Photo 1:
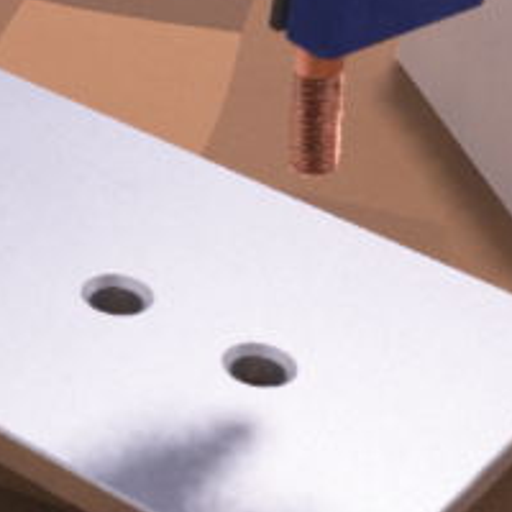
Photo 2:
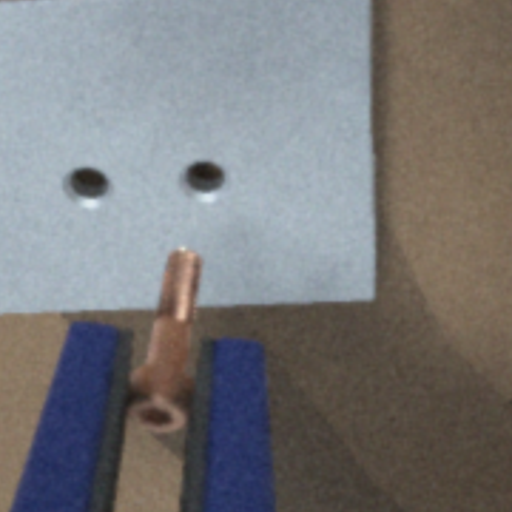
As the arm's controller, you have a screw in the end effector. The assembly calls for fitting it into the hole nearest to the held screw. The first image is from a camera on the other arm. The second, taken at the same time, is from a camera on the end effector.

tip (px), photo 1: (313, 165)
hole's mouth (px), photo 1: (259, 364)
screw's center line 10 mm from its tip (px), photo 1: (318, 78)
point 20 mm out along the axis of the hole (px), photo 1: (290, 204)
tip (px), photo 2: (185, 259)
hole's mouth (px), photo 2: (204, 181)
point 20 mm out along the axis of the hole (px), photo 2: (193, 268)
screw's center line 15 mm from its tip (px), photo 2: (168, 351)
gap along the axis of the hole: 22.7 mm
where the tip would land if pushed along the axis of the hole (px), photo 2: (199, 161)
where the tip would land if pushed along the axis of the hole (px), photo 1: (277, 347)
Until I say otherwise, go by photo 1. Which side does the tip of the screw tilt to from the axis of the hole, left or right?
right
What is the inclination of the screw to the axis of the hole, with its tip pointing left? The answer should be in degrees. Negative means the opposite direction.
-6
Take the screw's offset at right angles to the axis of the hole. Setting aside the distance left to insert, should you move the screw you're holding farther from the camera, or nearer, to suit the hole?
Nearer
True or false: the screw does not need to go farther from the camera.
True
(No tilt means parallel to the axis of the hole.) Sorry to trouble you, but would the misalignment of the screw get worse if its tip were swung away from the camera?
Yes
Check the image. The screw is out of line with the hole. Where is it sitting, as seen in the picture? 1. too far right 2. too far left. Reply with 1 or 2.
1
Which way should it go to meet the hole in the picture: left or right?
Left
